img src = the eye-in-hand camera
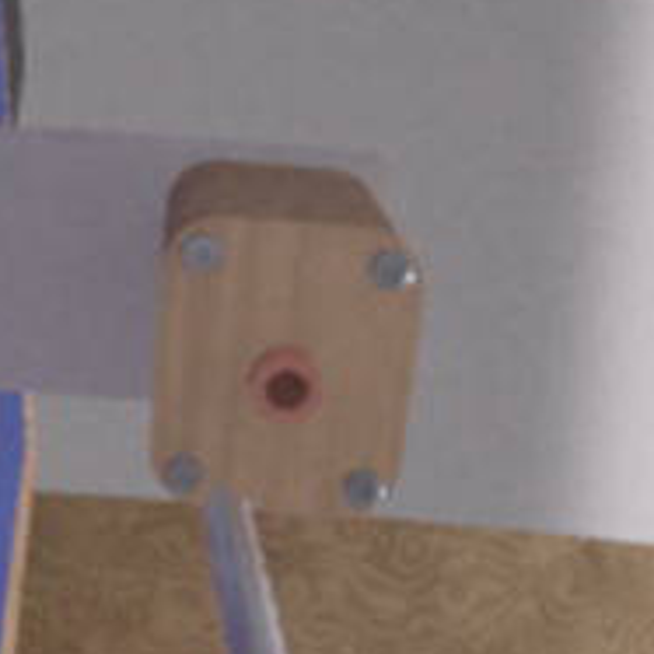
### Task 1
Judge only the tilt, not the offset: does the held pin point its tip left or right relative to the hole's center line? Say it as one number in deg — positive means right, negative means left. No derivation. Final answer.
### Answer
-4

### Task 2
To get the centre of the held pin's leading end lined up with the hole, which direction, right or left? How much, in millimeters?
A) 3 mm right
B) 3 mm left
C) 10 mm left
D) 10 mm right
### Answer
D

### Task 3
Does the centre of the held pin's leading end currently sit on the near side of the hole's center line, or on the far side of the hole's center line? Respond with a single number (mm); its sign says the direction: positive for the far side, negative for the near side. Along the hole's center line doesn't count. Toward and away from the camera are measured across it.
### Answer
-2

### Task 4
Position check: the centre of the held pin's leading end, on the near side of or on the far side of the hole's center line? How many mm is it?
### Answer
Near side, 2 mm

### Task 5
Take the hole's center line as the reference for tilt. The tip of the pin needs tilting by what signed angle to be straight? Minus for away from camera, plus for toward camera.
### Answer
-4°

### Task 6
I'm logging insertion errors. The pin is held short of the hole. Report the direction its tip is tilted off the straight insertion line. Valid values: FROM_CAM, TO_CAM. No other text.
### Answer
TO_CAM
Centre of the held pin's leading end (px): (219, 483)
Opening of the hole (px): (286, 392)
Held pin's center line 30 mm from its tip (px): (247, 610)
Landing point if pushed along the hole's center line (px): (215, 385)
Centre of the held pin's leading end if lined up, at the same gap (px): (306, 491)
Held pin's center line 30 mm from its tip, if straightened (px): (224, 595)
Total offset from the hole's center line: 10 mm
